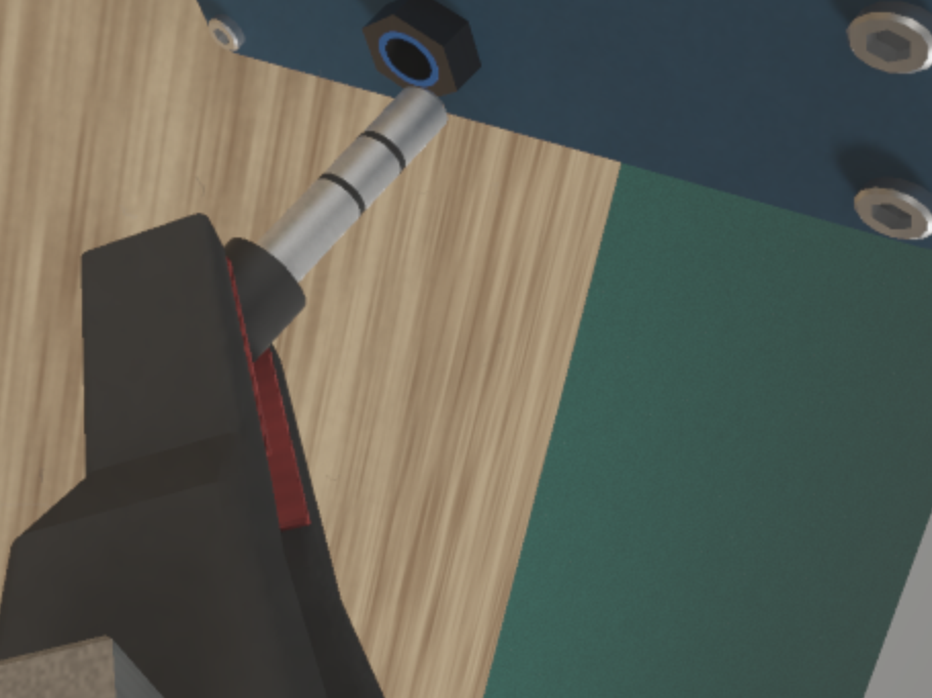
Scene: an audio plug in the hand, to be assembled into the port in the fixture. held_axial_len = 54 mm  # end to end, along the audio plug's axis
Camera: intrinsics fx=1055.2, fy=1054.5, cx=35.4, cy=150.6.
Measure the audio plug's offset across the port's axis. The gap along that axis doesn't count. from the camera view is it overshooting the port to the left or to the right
to the right
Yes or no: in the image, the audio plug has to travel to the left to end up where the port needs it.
Yes
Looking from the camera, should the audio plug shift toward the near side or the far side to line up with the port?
Far side
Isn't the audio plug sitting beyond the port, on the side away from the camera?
No
